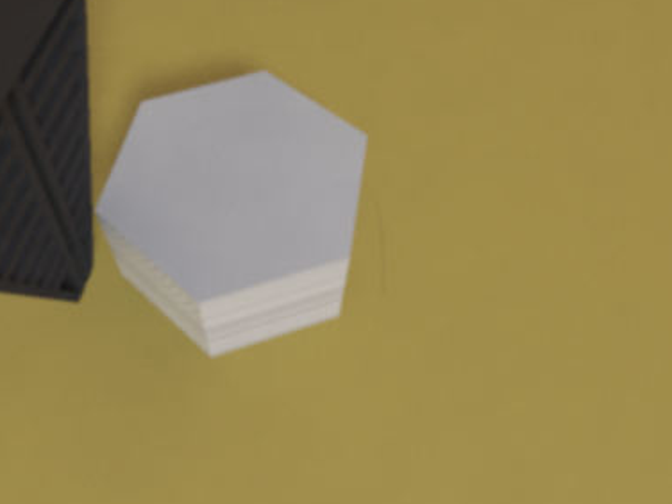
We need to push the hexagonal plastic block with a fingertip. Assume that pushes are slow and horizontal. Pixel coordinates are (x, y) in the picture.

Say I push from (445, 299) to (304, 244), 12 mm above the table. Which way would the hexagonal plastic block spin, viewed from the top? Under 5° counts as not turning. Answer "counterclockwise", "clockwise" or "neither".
neither
